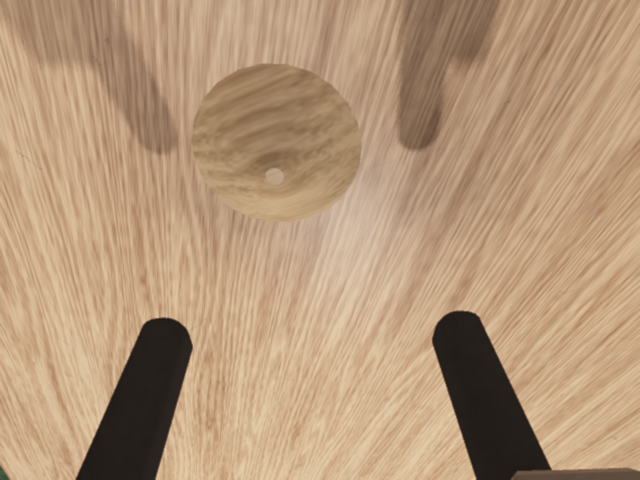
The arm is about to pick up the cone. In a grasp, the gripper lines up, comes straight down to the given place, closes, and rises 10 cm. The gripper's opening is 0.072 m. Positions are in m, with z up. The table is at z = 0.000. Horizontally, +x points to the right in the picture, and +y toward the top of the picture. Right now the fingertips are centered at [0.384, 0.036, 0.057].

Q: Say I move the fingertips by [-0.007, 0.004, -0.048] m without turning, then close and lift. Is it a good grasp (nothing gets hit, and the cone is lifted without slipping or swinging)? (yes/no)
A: no
